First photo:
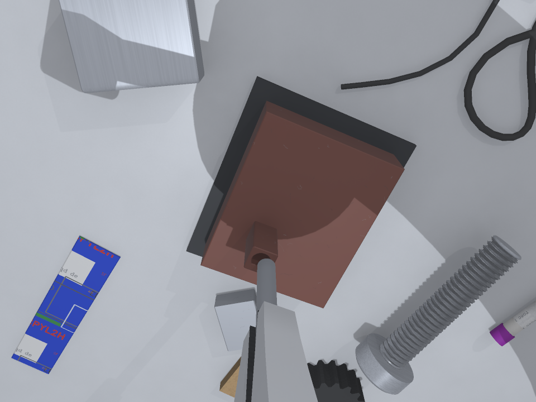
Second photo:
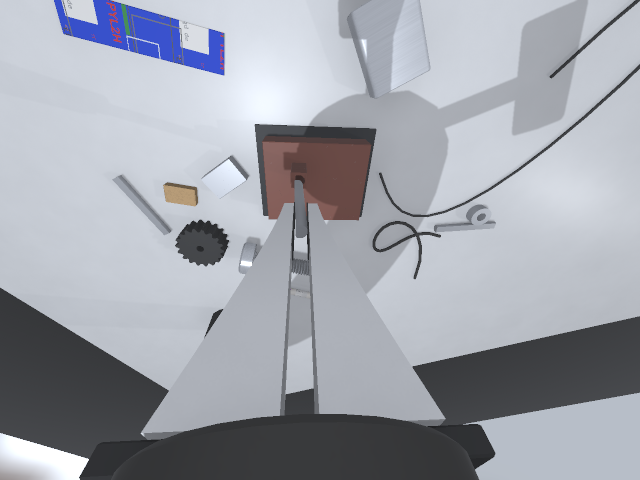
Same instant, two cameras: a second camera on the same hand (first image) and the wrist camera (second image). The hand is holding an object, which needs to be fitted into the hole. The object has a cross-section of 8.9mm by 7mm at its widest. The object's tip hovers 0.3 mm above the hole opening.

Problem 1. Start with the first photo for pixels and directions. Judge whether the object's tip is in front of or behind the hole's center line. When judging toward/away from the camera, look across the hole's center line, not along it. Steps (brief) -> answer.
The first photo: tip at [266, 266], hole at [260, 261]
The second photo: tip at [297, 184], hole at [298, 180]
Let g be the gap along the axis, d the offset away from the first photo's camera, and s the offset to the right in the first photo
s ≈ 2.8 mm
In the first photo it looks 2.2 mm out along the axis: 0.53 g + 0.85 d - 0.01 s = 2.2
In the second photo it looks -1.1 mm across the axis (right is positive): -0.92 d + 0.4 s = -1.1
Solving: g = 0.3 mm, d = 2.4 mm
Answer: behind
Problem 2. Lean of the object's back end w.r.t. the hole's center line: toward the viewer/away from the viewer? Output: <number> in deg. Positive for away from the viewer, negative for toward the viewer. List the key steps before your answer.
If it were straight, the object would be seen about 33° from end-on
It's seen about 31° from end-on
Its back end leans 33 - 31 = 2° toward the viewer, so its tip points away from the viewer
Answer: -2
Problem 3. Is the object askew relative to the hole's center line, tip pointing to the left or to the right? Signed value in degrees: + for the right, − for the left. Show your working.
Tip at [266, 266]
20 mm back along its center line: [266, 289]
If it were straight, that would be at [266, 290]
The difference has a component of 0.3 px to the right
At about 2.2 px/mm, that's 0.3 / 2.2 = 0.1 mm
Its back end leans asin(0.1 / 20) = 0° that way
Answer: 0
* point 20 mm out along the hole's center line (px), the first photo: [260, 285]
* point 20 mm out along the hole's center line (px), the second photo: [298, 190]
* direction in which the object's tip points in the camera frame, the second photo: [-0.09, -0.55, 0.83]
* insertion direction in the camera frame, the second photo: [-0.05, -0.56, 0.83]
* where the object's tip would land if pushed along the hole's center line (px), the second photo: [297, 184]
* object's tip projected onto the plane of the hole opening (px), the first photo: [266, 266]
